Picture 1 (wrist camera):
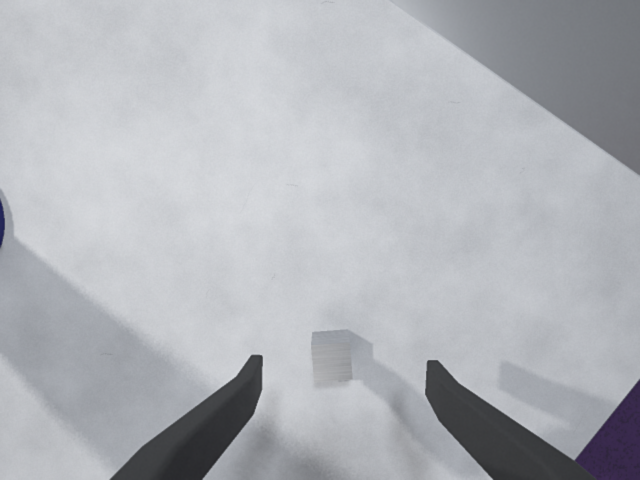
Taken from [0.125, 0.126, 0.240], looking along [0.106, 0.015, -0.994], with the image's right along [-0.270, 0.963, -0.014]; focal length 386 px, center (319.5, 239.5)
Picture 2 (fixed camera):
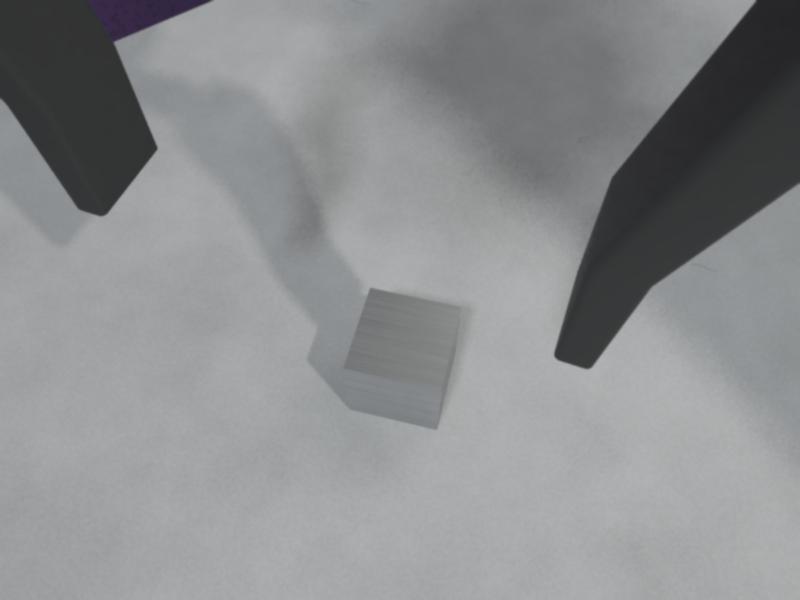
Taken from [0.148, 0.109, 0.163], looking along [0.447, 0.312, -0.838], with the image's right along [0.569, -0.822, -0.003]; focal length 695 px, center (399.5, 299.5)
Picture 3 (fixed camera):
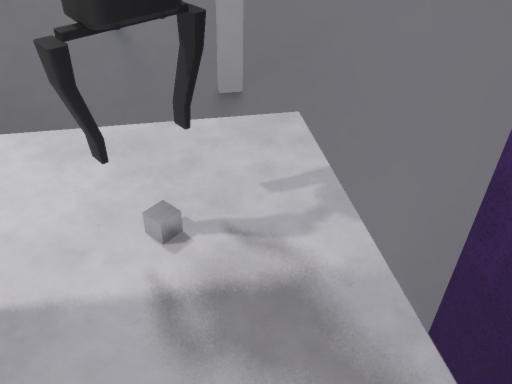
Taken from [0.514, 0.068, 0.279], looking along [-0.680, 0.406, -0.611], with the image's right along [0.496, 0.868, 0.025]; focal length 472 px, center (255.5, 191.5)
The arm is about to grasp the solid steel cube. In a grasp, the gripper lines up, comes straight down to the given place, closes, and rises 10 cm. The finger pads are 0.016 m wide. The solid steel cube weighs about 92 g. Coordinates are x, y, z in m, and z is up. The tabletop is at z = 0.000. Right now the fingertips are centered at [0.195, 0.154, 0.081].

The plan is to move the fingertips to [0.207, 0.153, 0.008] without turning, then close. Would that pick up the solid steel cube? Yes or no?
Yes

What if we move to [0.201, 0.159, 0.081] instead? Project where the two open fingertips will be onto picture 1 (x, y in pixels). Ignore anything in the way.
[271, 387] and [434, 392]

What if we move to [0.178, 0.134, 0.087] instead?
[224, 328] and [396, 333]

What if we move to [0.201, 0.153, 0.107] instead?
[245, 416] and [437, 422]

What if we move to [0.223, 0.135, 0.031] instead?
[232, 369] and [356, 373]
